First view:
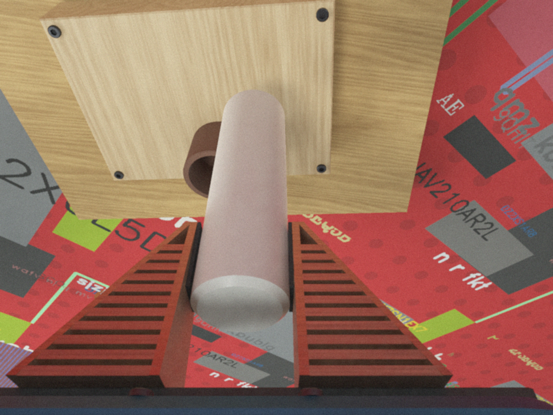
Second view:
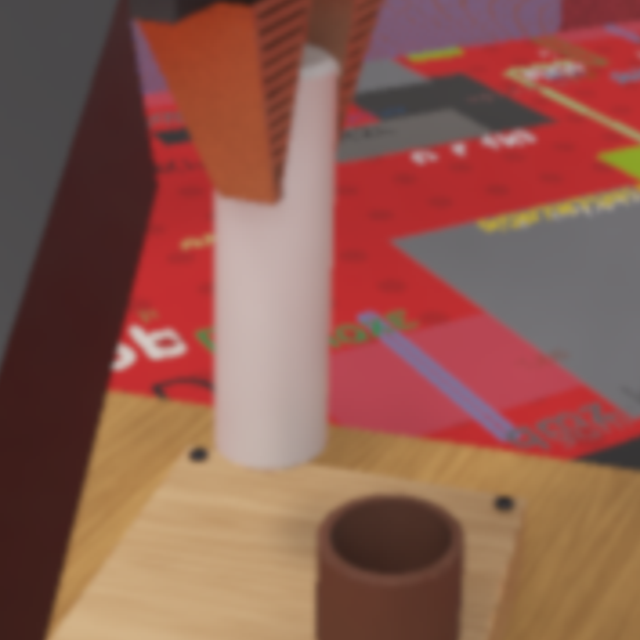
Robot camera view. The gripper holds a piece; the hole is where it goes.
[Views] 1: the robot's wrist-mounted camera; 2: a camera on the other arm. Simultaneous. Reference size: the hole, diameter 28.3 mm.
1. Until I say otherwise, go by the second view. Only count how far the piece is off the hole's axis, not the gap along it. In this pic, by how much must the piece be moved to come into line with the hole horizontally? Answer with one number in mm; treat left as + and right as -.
-28.8 mm
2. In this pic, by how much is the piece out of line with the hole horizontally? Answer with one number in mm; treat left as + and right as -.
+28.8 mm
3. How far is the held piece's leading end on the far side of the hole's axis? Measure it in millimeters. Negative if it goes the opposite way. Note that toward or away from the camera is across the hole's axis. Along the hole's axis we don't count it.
+34.5
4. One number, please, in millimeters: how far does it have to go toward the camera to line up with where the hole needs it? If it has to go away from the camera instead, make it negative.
+34.5 mm
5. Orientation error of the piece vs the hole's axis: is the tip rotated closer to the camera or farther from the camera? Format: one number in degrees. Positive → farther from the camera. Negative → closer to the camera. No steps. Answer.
-2
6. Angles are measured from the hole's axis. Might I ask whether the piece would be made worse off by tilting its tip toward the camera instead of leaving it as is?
Yes
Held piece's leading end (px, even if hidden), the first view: (254, 115)
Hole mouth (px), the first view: (215, 177)
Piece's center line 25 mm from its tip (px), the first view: (251, 148)
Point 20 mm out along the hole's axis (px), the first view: (209, 203)
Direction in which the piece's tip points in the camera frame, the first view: [0.00, -0.70, 0.71]
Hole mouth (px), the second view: (390, 535)
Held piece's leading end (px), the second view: (271, 445)
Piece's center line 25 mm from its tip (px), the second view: (272, 355)
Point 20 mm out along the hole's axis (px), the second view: (393, 460)
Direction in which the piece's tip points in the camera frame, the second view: [-0.05, 0.95, 0.31]
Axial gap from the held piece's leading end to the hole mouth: 1.9 mm
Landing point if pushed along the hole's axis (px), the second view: (271, 452)
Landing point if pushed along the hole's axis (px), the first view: (254, 113)
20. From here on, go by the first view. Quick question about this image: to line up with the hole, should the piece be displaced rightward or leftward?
It should be displaced leftward.
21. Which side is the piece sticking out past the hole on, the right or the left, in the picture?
right
